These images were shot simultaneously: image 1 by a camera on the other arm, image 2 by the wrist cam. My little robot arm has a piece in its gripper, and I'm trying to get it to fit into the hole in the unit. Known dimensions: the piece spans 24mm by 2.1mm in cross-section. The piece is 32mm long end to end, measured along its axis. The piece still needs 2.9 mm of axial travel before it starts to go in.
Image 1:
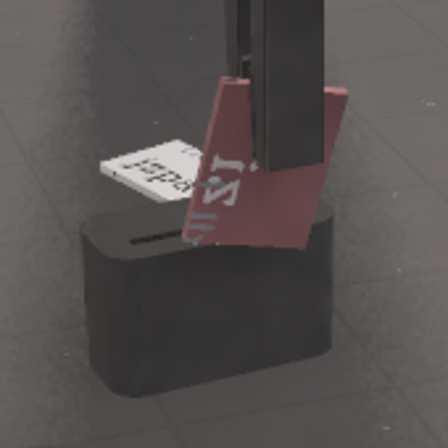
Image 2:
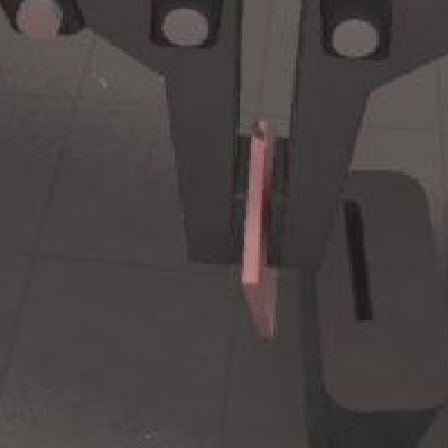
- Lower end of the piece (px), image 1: (243, 243)
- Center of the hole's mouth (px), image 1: (191, 229)
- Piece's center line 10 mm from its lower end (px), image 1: (256, 195)
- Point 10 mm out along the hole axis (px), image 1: (189, 181)
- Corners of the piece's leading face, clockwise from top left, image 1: (181, 237), (300, 244), (304, 249), (184, 243)
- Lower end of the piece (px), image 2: (270, 269)
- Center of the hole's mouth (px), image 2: (357, 257)
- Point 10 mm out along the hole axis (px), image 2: (365, 226)
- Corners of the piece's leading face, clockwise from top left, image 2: (267, 203), (279, 204), (273, 338), (260, 337)
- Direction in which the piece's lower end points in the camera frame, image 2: [0.11, 0.40, 0.91]
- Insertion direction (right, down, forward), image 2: [-0.01, 0.59, 0.81]
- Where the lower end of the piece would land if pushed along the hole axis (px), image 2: (269, 277)
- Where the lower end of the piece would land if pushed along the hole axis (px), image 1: (243, 257)
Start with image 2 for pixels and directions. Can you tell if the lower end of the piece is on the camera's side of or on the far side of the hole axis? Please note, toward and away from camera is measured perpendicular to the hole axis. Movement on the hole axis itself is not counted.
Camera's side
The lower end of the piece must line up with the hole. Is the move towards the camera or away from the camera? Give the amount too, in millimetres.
Away, 7.3 mm
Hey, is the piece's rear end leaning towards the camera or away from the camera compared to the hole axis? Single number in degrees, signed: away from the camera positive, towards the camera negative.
-14
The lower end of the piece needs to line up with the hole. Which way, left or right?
Right
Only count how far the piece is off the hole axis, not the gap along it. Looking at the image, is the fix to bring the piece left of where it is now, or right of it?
The fix is to bring it right.
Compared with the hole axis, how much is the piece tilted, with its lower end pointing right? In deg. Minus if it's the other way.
4
